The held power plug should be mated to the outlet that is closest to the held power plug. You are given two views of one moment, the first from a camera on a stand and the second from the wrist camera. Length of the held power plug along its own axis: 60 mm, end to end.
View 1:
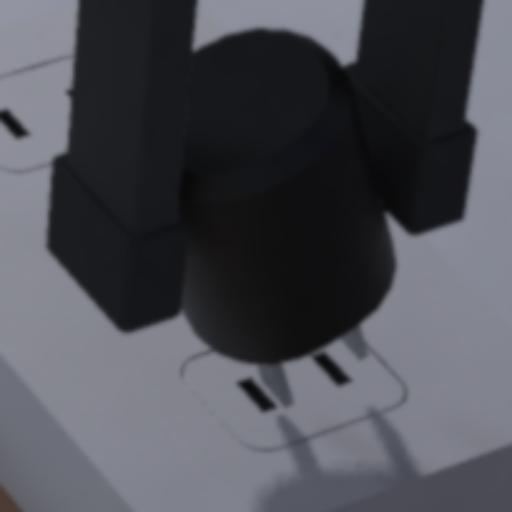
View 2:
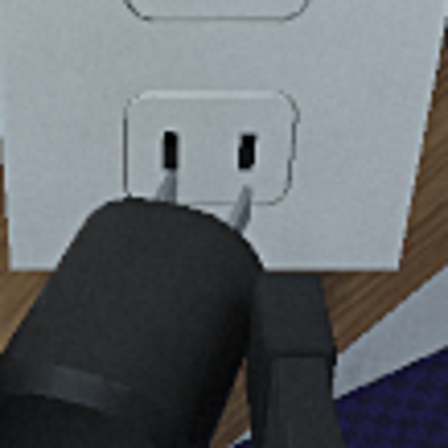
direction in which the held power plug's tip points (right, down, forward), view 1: [0.20, 0.57, 0.80]
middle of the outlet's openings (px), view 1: [294, 381]

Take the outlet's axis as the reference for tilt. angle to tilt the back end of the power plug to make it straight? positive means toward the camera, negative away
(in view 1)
-14.1°

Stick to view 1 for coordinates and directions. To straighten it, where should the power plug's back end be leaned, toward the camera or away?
It should be leaned away from the camera.
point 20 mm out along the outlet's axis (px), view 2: [217, 222]

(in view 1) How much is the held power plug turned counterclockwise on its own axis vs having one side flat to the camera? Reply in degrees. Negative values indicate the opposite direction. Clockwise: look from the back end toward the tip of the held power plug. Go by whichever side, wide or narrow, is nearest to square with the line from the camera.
+20.2
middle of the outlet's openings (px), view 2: [208, 151]

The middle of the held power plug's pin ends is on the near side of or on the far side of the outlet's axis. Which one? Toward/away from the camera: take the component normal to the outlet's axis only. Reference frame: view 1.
near side

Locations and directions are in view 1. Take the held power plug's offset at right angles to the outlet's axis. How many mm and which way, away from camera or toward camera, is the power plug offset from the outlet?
3 mm toward the camera.
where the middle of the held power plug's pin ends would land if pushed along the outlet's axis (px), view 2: [208, 173]
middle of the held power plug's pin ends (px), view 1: [315, 370]
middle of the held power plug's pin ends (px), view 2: [210, 192]

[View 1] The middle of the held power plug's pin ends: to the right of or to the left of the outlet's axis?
right

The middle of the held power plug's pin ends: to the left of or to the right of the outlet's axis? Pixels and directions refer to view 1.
right

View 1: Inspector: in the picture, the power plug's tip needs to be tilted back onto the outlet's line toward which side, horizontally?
Left

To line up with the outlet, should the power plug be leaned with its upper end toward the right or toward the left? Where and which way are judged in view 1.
Its upper end should be leaned toward the right.
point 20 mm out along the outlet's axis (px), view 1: [308, 274]
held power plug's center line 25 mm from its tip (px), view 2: [162, 287]
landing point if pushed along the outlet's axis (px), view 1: [311, 400]
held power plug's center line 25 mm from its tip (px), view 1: [283, 263]
